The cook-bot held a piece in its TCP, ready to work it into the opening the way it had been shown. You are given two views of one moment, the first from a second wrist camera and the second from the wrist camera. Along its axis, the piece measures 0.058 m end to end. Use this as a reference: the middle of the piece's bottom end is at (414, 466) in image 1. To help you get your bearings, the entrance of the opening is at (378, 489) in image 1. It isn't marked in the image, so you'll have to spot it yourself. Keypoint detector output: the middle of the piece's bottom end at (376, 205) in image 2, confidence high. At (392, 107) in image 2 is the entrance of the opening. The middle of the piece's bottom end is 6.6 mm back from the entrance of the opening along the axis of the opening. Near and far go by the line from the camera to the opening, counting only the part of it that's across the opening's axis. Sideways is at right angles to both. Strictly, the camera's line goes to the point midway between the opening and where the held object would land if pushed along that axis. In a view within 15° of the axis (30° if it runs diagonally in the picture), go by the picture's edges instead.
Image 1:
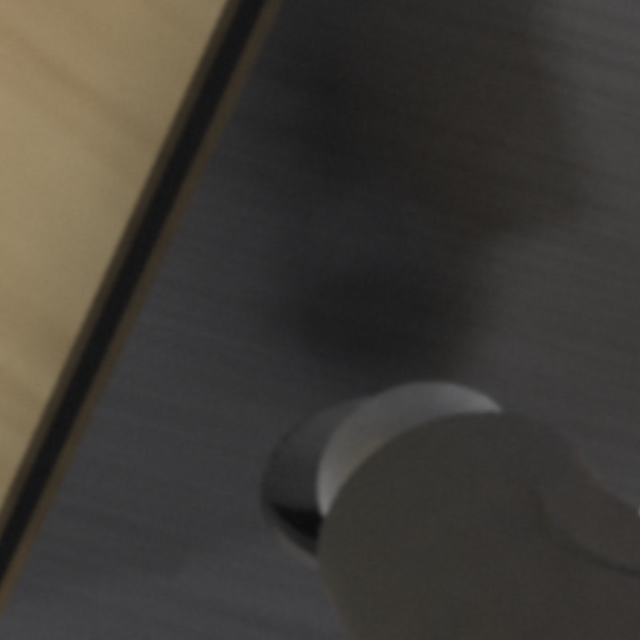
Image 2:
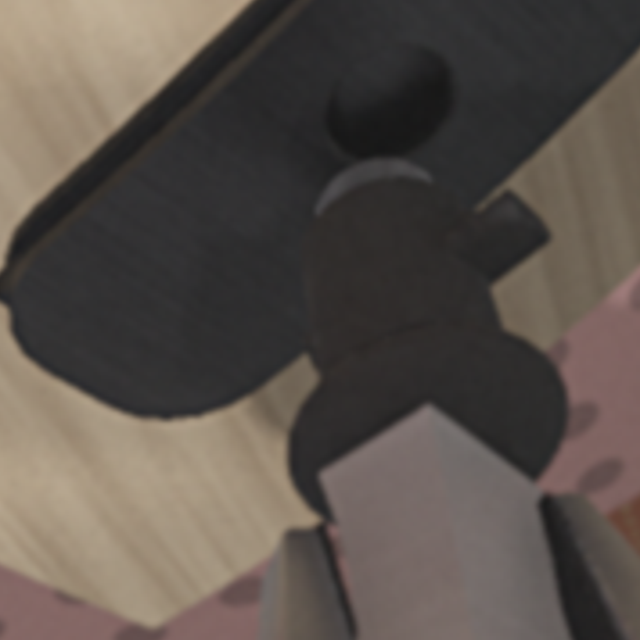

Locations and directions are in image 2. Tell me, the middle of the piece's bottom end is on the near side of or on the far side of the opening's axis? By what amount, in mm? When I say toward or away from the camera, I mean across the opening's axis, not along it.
Far side, 4.7 mm

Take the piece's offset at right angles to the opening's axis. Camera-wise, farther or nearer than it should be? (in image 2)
Farther

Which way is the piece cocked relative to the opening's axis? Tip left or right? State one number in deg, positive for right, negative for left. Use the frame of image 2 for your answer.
8
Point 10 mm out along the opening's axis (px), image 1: (422, 609)
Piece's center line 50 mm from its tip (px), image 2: (463, 629)
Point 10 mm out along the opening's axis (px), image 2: (425, 164)
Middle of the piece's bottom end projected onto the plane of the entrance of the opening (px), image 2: (357, 167)
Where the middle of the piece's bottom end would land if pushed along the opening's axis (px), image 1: (385, 392)

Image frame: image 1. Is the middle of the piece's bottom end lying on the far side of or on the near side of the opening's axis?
Near side
